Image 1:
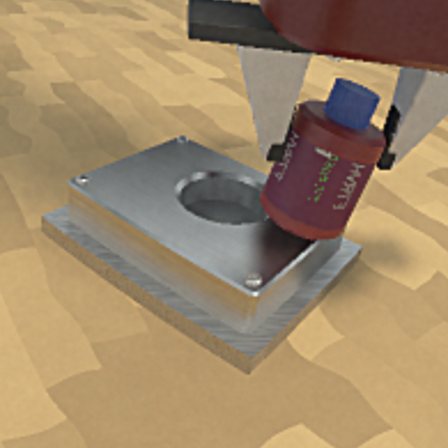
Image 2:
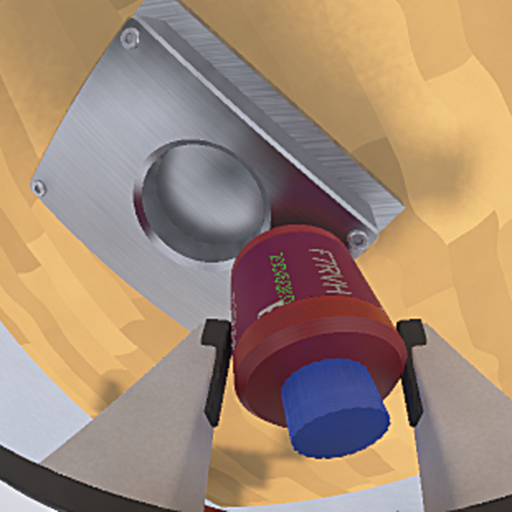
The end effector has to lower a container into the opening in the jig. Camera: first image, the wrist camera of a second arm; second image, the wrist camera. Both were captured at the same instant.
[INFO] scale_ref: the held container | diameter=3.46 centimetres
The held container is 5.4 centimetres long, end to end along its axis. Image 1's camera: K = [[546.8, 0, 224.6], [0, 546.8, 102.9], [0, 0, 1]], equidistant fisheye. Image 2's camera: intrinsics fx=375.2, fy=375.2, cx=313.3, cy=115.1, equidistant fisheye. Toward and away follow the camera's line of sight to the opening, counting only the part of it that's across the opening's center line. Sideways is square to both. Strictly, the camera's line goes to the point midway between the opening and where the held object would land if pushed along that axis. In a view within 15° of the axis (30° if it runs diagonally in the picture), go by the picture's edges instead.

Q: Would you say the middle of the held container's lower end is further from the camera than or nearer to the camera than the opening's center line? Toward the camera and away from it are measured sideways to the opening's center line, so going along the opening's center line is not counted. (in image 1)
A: Nearer

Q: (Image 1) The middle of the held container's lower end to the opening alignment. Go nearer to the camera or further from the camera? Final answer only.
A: Further

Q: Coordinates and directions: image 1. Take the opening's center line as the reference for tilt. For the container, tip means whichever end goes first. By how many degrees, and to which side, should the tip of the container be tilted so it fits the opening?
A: 11° to the right

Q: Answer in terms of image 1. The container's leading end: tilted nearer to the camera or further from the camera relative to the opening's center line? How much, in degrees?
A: 4 degrees nearer

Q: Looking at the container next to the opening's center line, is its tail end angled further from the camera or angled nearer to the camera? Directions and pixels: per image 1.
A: Further
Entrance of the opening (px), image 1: [226, 195]
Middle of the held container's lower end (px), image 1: [299, 216]
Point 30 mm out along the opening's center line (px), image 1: [236, 128]
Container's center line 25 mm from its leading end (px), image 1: [326, 160]
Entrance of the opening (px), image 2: [198, 210]
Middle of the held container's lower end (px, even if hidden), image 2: [292, 275]
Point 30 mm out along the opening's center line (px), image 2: [158, 267]
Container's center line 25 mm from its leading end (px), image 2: [308, 332]
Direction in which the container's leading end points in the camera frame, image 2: [-0.20, -0.16, 0.97]
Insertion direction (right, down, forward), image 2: [0.01, -0.18, 0.98]
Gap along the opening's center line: 3.4 mm
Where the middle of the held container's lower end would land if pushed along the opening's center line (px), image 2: [292, 269]
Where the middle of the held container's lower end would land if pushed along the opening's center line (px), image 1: [298, 224]

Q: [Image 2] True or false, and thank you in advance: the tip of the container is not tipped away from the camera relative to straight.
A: False

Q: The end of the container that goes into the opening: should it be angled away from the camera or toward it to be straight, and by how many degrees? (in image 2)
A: Toward the camera, 5°
